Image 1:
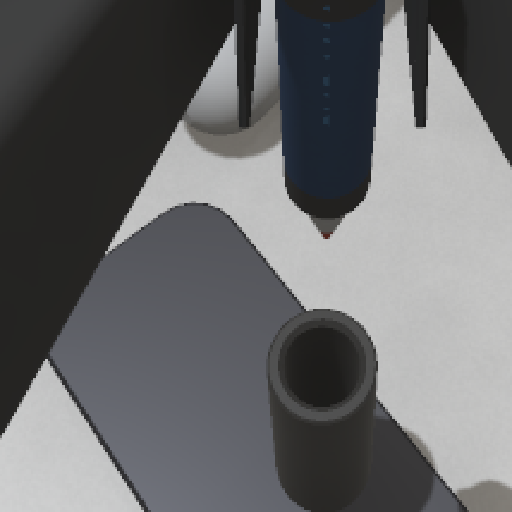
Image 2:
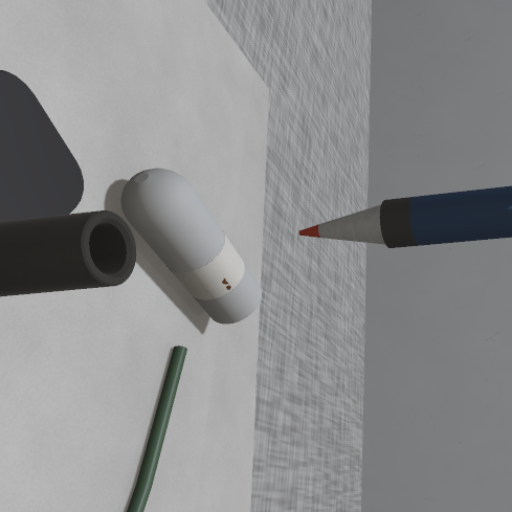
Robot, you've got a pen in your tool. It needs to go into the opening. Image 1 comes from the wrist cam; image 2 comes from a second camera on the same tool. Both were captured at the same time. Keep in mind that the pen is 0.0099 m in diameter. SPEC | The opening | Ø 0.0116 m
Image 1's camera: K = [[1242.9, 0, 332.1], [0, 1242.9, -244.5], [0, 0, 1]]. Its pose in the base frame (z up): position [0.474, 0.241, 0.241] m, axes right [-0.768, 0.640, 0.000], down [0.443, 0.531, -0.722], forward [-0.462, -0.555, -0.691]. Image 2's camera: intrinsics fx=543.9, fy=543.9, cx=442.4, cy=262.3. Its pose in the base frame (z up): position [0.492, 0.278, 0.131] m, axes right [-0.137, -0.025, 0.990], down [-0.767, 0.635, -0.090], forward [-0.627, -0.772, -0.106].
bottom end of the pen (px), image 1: (326, 235)
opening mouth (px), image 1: (322, 363)
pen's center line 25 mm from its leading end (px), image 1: (327, 156)
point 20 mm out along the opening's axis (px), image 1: (321, 308)
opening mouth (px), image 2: (112, 248)
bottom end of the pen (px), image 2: (299, 232)
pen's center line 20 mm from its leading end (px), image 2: (390, 223)
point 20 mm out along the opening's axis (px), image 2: (197, 239)
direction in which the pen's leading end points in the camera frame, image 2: [-0.97, 0.08, 0.21]
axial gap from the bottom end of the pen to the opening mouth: 43 mm
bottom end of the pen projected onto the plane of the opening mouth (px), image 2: (111, 251)
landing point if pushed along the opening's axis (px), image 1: (327, 366)
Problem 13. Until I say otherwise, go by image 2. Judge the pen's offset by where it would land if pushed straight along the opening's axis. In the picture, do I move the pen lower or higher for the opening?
Move it higher in the picture.
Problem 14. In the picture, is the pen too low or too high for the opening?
It's too low in the picture.
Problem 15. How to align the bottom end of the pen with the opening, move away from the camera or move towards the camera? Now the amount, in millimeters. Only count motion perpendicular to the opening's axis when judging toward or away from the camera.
0 mm
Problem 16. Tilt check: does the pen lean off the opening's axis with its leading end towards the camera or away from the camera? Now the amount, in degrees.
6° away
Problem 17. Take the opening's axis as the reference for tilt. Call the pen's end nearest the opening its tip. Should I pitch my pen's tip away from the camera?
No.
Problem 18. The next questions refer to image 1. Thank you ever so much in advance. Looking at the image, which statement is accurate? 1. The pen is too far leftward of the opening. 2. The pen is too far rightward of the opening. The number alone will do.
2
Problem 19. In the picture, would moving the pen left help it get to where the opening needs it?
Yes
